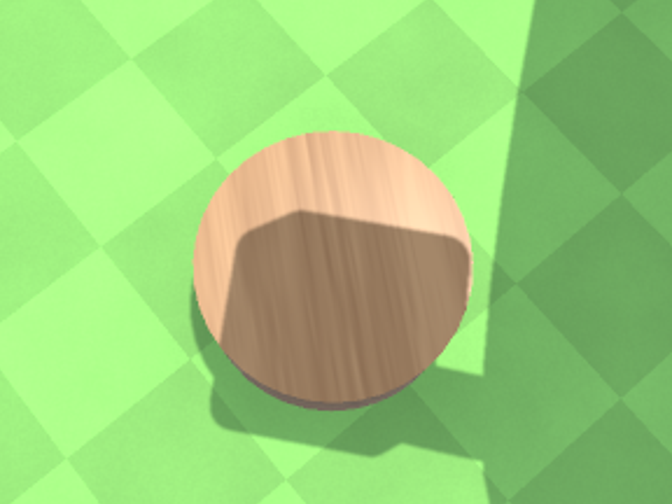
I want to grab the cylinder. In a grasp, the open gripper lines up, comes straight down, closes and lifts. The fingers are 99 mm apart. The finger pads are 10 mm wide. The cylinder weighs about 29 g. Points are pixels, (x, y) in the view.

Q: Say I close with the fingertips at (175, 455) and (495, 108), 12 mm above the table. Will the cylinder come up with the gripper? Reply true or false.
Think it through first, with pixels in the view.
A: Way in: clear.
The fingers overlap it by 8 mm from their tips.
Width at the pads: 54 mm
Once gripped, the pads press on it head-on.
Weight: about 29 g
Center of mass: (332, 273), 2 mm horizontally from the middle of where it's gripped
The pads can hold that.
Answer: true
